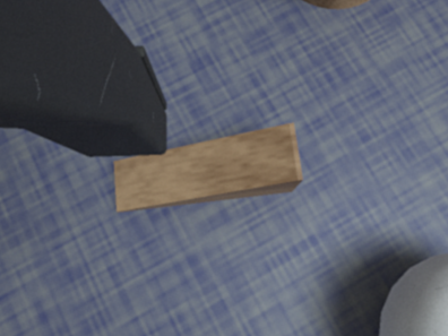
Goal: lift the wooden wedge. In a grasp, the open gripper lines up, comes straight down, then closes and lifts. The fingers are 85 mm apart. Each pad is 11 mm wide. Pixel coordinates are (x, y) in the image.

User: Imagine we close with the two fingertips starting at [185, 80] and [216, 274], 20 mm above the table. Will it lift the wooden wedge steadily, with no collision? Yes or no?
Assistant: No
